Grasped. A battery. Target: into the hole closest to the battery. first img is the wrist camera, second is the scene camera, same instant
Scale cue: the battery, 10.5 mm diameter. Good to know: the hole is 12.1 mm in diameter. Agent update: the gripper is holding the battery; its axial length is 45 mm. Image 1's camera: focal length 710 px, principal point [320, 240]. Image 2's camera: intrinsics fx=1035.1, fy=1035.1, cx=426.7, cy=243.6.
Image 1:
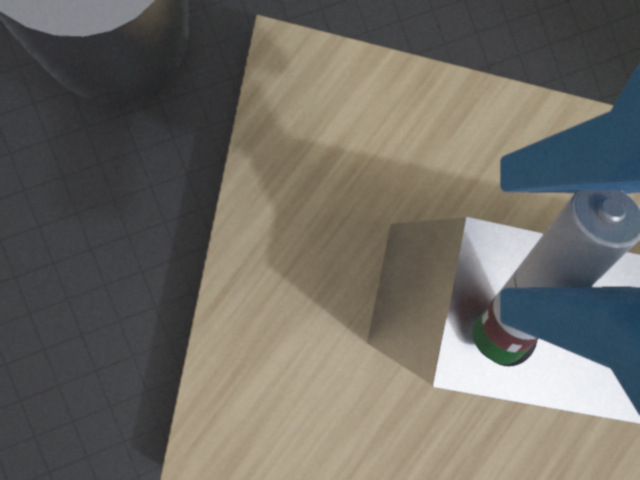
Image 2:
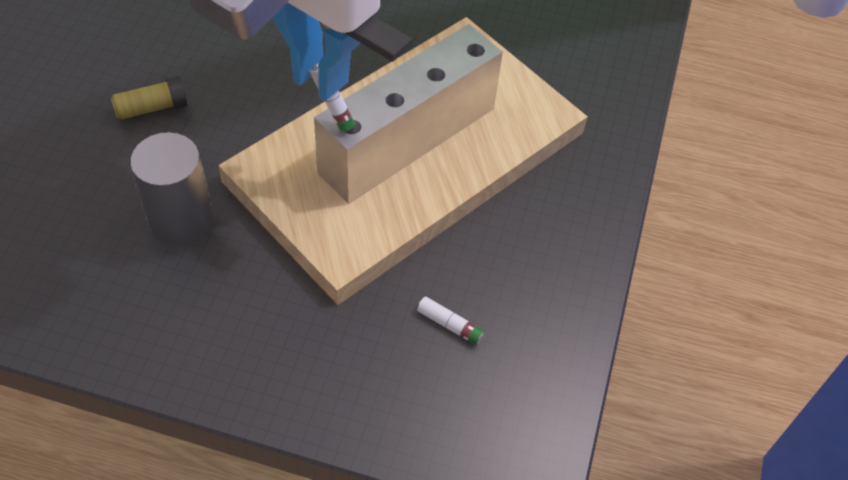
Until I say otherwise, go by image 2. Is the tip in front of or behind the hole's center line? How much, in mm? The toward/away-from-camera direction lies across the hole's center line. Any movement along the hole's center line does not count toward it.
In front, 2.9 mm

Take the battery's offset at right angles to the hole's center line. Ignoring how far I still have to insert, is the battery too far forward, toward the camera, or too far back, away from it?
It's too far forward.

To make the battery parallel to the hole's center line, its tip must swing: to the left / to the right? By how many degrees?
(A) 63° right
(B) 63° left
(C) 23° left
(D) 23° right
C

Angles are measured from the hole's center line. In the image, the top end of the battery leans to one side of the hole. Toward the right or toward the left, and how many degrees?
Toward the left, 23°

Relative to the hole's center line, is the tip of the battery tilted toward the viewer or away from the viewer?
Toward

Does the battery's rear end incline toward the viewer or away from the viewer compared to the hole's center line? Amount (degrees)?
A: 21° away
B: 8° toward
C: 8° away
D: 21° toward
A
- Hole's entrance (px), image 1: [509, 336]
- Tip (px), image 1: [498, 338]
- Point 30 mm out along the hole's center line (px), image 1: [592, 362]
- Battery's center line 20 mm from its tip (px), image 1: [540, 291]
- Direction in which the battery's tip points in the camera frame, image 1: [-0.13, 0.51, 0.85]
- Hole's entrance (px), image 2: [351, 126]
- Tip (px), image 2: [347, 126]
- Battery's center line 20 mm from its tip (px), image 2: [333, 99]
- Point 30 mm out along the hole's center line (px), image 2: [351, 94]
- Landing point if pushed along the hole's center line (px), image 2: [347, 130]
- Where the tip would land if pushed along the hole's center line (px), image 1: [490, 335]

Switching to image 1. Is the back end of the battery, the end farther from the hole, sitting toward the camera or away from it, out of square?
Toward the camera
